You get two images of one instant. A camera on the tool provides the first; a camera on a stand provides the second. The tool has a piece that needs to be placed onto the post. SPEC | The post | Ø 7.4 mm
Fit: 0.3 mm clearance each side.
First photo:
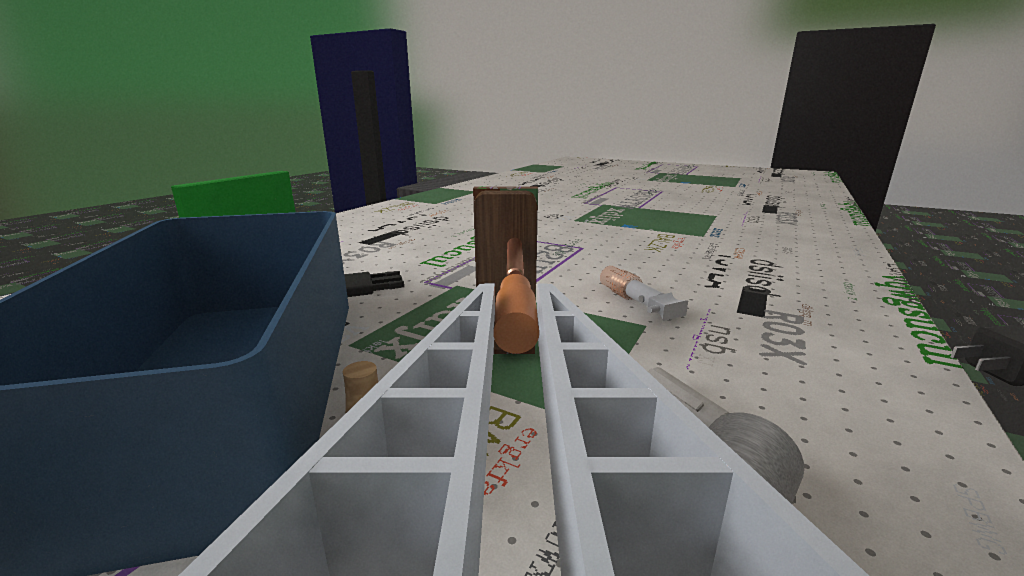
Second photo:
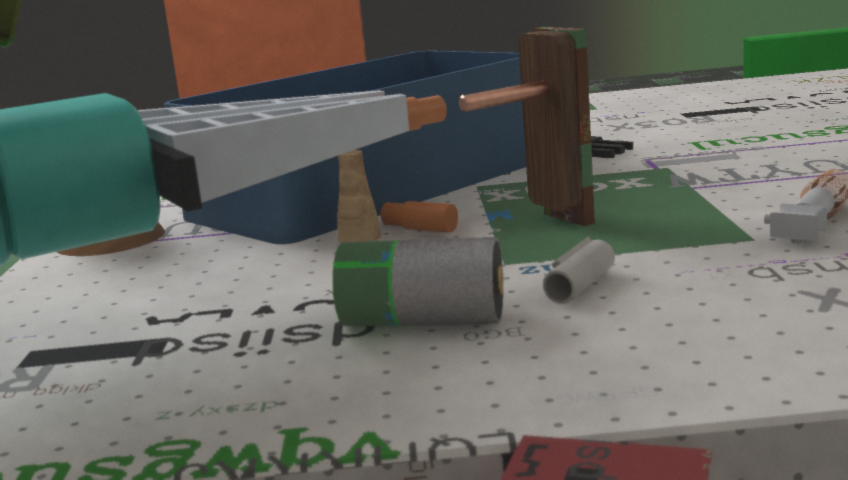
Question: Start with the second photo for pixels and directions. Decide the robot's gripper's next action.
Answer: It's lined up and straight, so push it straight on.
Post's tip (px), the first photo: (515, 276)
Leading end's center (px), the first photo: (515, 287)
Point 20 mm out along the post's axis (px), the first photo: (515, 295)
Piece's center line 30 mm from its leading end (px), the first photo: (516, 321)
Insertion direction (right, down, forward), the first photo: [0.00, -0.37, 0.93]
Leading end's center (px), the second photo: (440, 108)
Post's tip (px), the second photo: (462, 104)
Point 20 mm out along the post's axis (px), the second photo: (424, 111)
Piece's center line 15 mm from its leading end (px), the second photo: (411, 113)
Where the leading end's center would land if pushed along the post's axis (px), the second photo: (462, 104)
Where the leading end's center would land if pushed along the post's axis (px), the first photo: (515, 276)
